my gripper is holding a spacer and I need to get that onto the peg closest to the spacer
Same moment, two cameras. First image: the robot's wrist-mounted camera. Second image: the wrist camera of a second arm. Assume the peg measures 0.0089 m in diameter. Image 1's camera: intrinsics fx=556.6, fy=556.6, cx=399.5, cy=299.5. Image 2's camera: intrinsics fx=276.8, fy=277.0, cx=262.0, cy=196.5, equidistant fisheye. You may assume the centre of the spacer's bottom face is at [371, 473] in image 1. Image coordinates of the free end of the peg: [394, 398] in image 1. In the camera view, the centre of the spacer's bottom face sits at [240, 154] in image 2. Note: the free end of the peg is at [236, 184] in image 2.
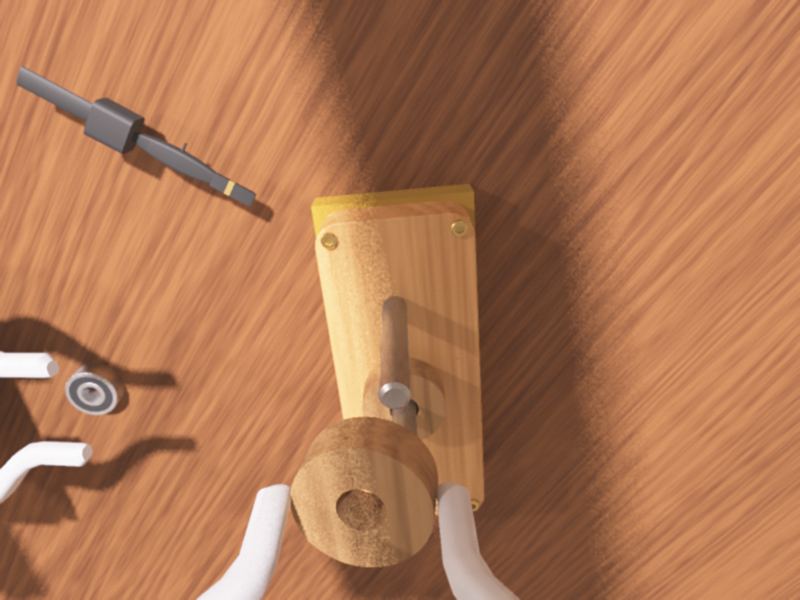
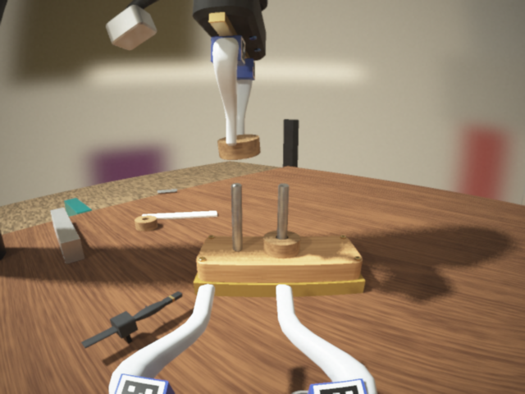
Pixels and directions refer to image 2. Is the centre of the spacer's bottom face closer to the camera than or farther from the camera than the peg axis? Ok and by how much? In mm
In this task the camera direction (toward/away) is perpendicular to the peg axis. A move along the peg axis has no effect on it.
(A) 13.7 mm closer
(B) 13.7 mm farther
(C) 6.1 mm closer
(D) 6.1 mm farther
C
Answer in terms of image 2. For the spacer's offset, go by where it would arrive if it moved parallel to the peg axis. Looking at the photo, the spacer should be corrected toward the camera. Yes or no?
No
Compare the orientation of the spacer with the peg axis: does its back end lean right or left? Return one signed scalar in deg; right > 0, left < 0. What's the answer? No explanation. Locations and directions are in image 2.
-6
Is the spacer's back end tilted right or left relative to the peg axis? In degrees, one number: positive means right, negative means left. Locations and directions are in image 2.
-6
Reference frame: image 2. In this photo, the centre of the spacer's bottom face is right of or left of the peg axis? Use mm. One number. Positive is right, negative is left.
3.0
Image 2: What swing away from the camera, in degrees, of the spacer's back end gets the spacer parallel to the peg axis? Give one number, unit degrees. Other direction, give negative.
8
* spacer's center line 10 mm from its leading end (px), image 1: [363, 502]
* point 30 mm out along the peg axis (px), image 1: [394, 476]
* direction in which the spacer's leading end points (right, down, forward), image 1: [0.14, -0.35, 0.93]
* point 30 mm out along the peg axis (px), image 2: [236, 146]
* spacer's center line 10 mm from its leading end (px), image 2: [238, 141]
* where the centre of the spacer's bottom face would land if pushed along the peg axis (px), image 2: [240, 185]
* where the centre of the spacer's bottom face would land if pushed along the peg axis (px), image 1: [374, 410]
